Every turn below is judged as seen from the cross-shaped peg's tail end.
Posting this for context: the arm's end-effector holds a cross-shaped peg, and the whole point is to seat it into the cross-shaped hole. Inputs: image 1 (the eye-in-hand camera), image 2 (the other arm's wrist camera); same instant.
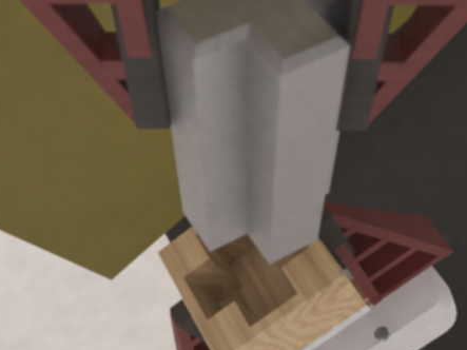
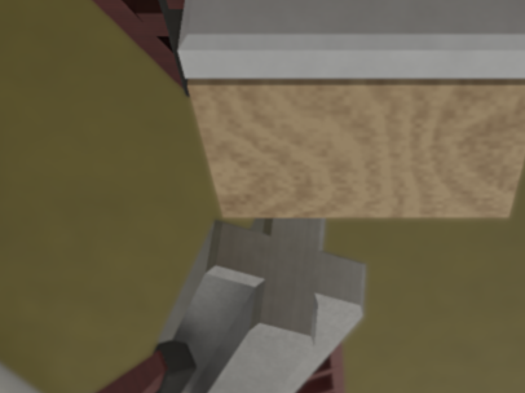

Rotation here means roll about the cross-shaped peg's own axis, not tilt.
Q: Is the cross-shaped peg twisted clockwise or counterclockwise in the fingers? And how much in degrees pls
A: counterclockwise, 31°
